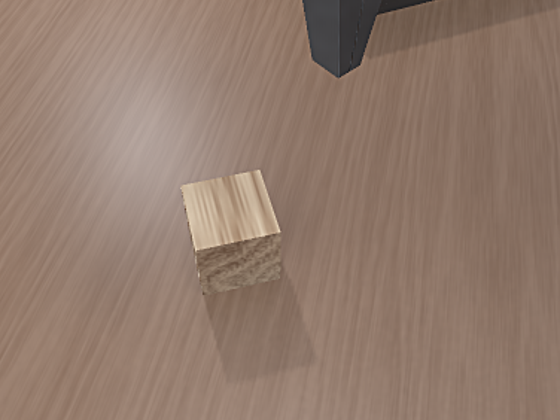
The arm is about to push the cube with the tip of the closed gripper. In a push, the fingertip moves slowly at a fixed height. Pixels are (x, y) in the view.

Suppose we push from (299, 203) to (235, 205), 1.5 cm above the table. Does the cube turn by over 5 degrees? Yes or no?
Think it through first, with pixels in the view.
In the view, it goes mostly left.
The center of mass is at (231, 232).
The push's line passes above the center of mass.
Pushing left, above the center of mass, turns it counterclockwise.
Answer: Yes
